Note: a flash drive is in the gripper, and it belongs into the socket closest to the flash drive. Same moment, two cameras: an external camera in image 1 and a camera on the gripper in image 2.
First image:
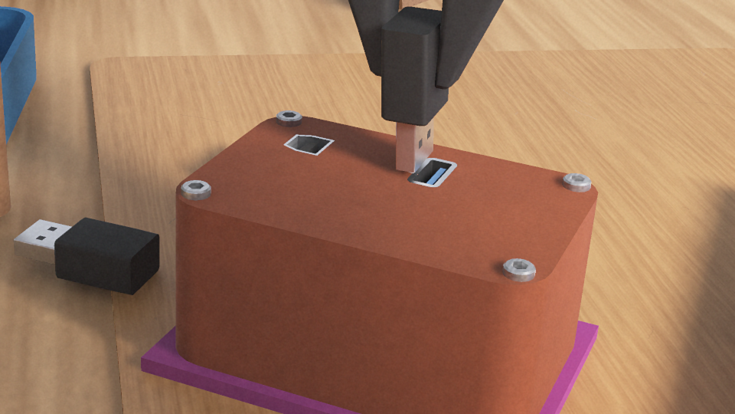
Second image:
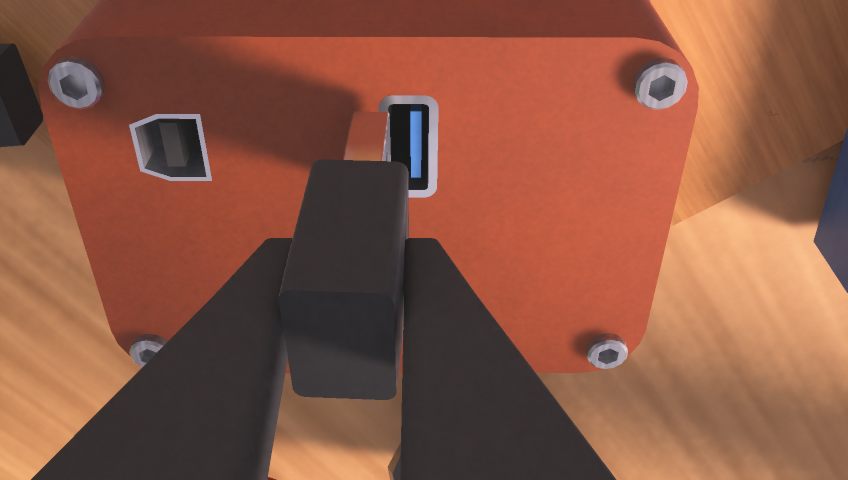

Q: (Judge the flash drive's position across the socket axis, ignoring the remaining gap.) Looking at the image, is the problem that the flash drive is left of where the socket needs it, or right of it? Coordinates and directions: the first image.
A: It's left of it.

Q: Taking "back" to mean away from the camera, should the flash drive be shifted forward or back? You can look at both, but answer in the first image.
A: forward

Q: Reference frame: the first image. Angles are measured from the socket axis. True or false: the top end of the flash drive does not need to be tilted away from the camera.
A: False

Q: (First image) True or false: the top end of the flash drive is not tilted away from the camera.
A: True

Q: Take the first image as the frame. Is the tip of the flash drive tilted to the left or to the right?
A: The tip is tilted to the right.

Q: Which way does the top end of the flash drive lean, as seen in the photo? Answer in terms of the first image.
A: Left

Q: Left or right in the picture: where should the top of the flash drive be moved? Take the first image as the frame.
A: Right
